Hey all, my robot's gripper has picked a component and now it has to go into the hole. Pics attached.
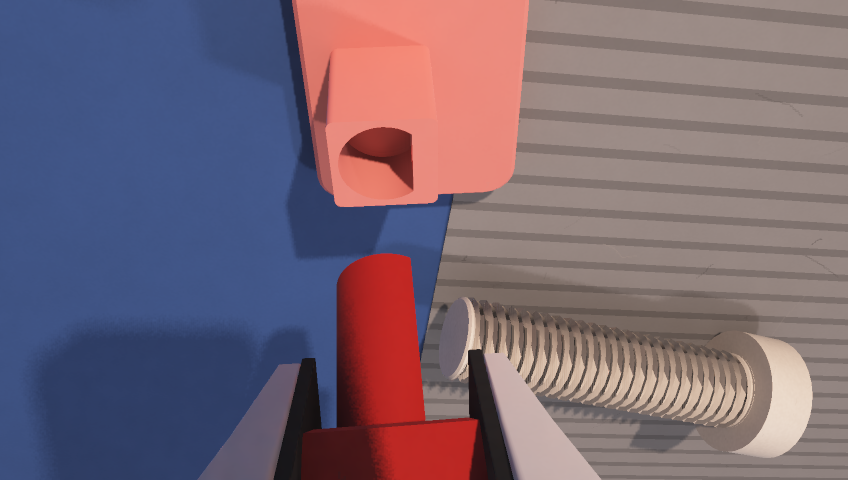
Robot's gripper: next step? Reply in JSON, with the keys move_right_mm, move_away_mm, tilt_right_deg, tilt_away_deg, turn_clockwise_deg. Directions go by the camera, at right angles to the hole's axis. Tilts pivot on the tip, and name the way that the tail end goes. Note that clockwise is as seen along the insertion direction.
{"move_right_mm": 0.4, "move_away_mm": -0.3, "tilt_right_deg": -2, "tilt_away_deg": -1, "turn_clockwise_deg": 0}
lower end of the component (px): [384, 286]
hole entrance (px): [384, 164]
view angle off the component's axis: 49°
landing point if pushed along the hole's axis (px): [381, 166]
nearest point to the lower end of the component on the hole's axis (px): [387, 284]
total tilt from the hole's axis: 2°
